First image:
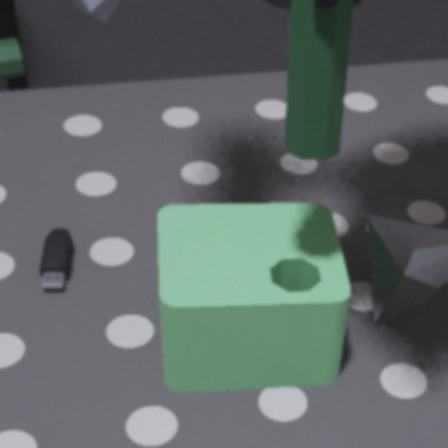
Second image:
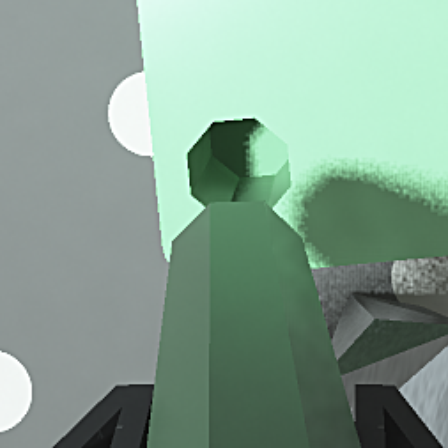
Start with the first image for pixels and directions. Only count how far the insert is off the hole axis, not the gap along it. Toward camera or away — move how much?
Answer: 4 mm toward the camera.
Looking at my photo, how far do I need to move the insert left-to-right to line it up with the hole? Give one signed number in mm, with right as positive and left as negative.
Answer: -1 mm
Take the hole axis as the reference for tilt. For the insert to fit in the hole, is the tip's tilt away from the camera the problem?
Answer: No
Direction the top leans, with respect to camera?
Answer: Away from the camera.
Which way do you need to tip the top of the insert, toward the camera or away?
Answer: toward
